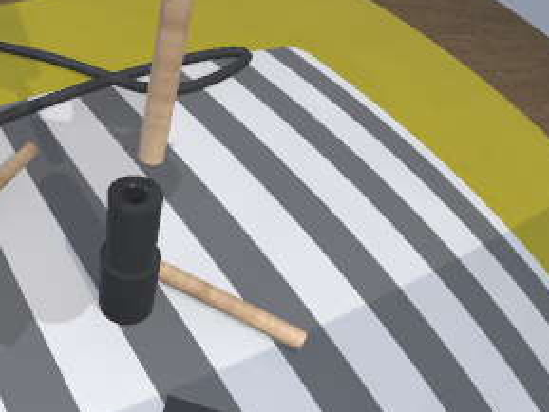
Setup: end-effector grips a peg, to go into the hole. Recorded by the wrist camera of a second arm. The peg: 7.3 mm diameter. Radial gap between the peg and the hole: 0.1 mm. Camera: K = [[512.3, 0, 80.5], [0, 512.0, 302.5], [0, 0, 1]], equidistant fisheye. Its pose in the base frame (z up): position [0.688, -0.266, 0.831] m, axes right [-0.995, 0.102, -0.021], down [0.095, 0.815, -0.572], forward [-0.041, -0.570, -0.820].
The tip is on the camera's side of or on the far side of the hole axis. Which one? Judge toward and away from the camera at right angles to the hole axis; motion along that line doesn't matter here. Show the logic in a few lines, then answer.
Tip at x=150, y=157, hole at x=135, y=193
Gap along the axis ≈ 10.2 mm
Pushed straight in, it lands at x=148, y=184
Its miss has a component of 10.2 px away from the camera
Scale that way ≈ 2.32 px/mm
Offset = 10.2 / 2.32 = 4.4 mm
Final answer: far side
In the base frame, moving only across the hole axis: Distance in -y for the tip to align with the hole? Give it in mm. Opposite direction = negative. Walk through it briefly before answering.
Move right ≈ -3.4 mm, along [-0.97, 0.24, 0.00]
Move away from the camera ≈ -4.4 mm, along [-0.24, -0.97, 0.00]
y: -3.4 × 0.24 + -4.4 × -0.97 = 3.5 mm
Final answer: -3.5
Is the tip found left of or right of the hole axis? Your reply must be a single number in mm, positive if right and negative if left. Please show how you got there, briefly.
Tip at x=150, y=157, hole at x=135, y=193
Gap along the axis ≈ 10.2 mm
Pushed straight in, it lands at x=148, y=184
Its miss has a component of 11.8 px right
Scale that way ≈ 3.49 px/mm
Offset = 11.8 / 3.49 = 3.4 mm
Final answer: +3.4
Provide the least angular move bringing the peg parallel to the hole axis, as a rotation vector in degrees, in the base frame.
[-5, 5, 0]
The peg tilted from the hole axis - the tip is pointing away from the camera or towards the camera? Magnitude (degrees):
towards, 6 degrees
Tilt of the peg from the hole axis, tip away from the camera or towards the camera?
towards
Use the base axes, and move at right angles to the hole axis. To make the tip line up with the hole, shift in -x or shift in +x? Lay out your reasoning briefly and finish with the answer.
Move right ≈ -3.4 mm, along [-0.97, 0.24, 0.00]
Move away from the camera ≈ -4.4 mm, along [-0.24, -0.97, 0.00]
x: -3.4 × -0.97 + -4.4 × -0.24 = 4.4 mm
Final answer: +x
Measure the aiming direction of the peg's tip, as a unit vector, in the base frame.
[0.09, 0.09, -0.99]
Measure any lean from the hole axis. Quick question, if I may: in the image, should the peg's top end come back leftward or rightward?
It should come back 4° leftward.
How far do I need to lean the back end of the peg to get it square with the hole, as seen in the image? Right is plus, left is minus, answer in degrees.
-4°
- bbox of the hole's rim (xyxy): [122, 184, 148, 202]
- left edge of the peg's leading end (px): x=137, y=155
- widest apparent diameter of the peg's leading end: 26 px
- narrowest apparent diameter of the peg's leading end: 14 px
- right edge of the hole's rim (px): x=148, y=195
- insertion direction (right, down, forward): [0.02, 0.57, 0.82]
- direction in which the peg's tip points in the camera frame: [-0.06, 0.65, 0.76]
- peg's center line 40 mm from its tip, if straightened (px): x=162, y=25
